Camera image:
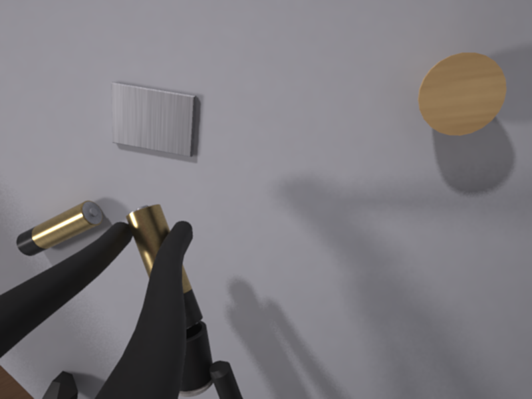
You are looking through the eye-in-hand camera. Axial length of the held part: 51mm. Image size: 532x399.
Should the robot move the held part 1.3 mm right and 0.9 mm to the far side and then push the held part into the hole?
No. That move goes the wrong way. Tilt the held part's tail end 10° right and 17° to the near side, pivoting on its leading end. Shift the held part 1.3 mm left and 0.9 mm to the far side. Then guide it straight in.
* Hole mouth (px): [184, 330]
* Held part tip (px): [186, 325]
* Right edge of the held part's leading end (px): [203, 317]
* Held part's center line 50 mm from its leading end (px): [143, 209]
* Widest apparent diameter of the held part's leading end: 37 px
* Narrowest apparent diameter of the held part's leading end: 7 px
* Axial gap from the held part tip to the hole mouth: 2.3 mm
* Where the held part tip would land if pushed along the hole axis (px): [187, 330]
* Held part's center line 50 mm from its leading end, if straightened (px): [164, 205]
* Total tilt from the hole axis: 19°
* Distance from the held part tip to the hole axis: 1.6 mm
